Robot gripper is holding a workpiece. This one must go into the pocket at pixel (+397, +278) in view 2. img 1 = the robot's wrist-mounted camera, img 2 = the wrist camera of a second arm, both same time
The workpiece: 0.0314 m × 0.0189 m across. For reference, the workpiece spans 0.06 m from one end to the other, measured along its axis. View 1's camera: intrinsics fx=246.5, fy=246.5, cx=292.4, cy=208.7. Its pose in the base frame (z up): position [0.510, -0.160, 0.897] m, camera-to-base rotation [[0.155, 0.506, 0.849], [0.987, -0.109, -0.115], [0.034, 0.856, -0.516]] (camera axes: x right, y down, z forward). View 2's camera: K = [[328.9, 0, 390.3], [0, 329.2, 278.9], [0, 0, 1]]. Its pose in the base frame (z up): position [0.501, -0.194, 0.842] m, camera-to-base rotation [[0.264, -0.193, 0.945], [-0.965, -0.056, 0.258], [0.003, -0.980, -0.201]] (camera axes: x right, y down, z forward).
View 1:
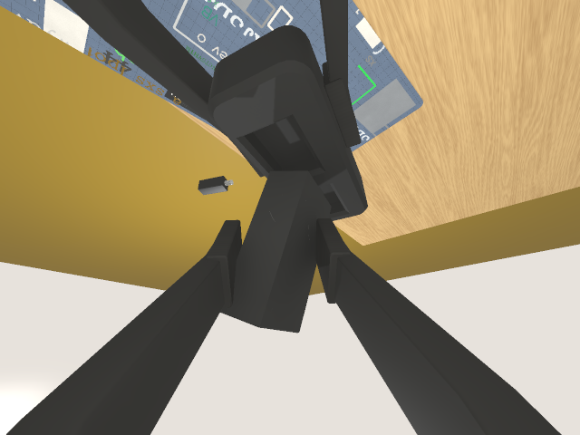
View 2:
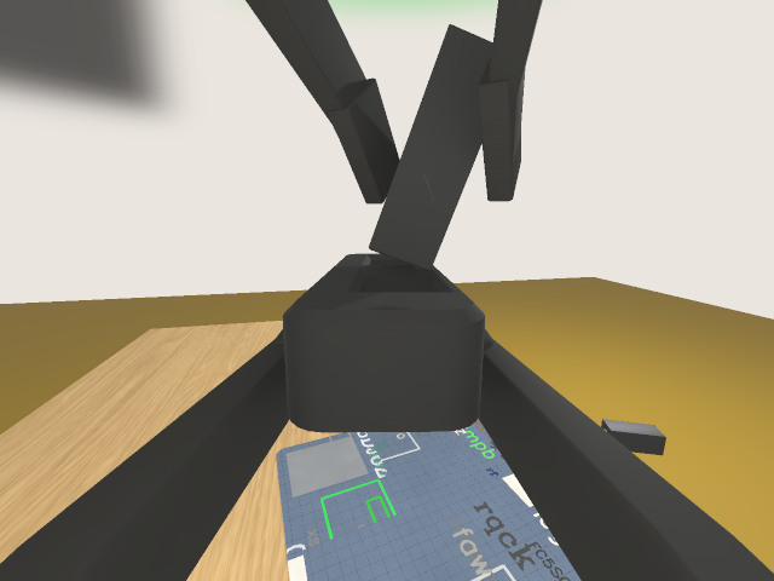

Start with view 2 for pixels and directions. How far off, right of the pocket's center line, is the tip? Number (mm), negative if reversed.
0
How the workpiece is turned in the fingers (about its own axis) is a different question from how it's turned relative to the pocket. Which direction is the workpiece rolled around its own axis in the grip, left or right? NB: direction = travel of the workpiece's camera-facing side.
right
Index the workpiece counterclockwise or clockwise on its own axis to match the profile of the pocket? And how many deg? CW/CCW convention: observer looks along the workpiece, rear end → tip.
0°
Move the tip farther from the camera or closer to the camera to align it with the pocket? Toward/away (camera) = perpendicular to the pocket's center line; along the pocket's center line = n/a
closer
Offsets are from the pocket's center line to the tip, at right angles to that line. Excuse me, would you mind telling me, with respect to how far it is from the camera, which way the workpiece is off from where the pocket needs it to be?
Too far from the camera
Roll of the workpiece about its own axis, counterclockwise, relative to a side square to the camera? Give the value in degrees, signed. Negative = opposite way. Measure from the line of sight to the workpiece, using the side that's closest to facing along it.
4
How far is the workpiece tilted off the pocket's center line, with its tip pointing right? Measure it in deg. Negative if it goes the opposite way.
-20
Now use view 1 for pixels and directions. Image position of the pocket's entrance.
(285, 156)
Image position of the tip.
(303, 189)
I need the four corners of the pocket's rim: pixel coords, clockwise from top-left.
(243, 139), (289, 120), (320, 170), (282, 183)
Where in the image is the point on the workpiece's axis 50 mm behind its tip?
(269, 296)
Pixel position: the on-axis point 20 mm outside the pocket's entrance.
(287, 196)
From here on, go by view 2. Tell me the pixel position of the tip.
(397, 254)
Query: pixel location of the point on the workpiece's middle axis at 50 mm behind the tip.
(455, 99)
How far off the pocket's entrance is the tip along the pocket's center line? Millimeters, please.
5 mm
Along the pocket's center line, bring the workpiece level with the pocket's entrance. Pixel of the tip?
(397, 268)
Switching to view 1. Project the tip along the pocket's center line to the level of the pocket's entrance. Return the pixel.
(302, 181)
